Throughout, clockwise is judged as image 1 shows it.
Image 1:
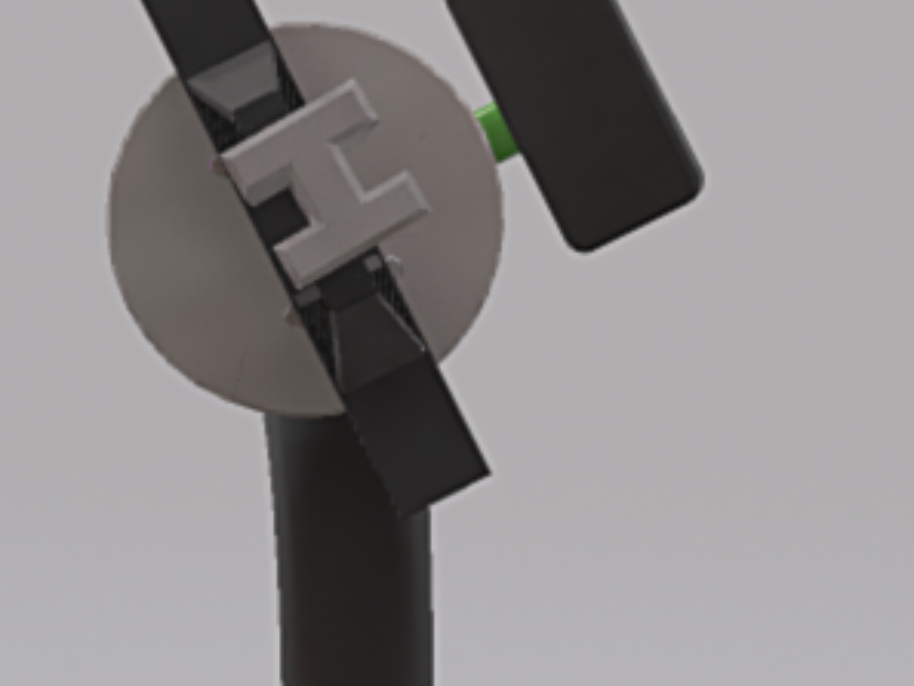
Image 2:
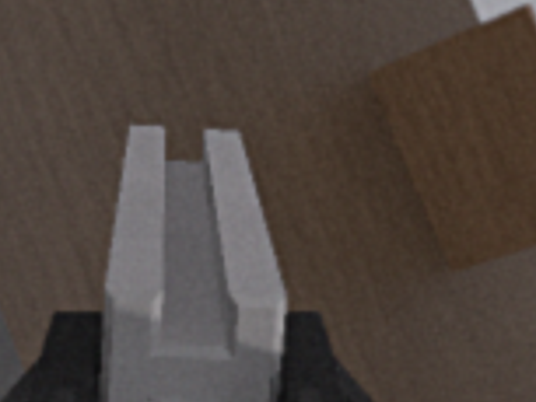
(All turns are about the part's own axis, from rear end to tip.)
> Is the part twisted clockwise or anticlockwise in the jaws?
Anticlockwise
